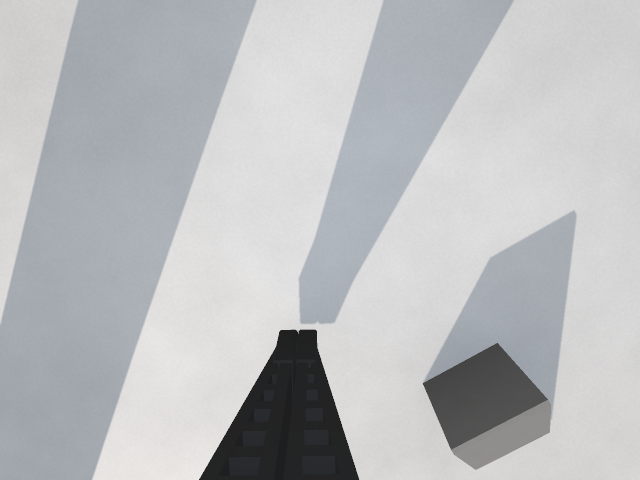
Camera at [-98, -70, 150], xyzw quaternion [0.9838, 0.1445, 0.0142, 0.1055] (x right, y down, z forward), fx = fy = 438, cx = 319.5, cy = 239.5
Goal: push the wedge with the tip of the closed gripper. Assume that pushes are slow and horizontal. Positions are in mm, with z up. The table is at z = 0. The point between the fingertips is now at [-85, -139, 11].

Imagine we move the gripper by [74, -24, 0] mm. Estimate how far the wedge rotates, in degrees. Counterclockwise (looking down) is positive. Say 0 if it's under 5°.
48
